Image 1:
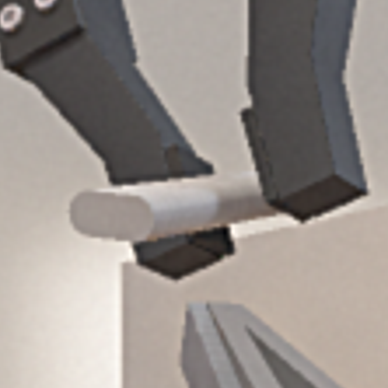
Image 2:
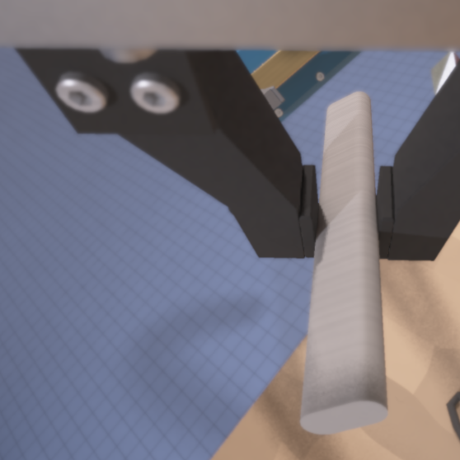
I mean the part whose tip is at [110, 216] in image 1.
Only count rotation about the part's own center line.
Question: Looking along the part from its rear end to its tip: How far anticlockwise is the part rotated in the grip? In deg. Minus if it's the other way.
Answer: 30
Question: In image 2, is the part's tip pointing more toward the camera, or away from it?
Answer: away
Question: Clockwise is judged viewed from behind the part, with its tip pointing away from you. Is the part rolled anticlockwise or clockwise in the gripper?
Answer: anticlockwise
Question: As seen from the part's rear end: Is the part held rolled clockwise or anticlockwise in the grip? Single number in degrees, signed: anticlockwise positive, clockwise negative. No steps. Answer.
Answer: 30
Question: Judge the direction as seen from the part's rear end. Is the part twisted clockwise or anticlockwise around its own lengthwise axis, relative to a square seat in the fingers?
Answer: anticlockwise
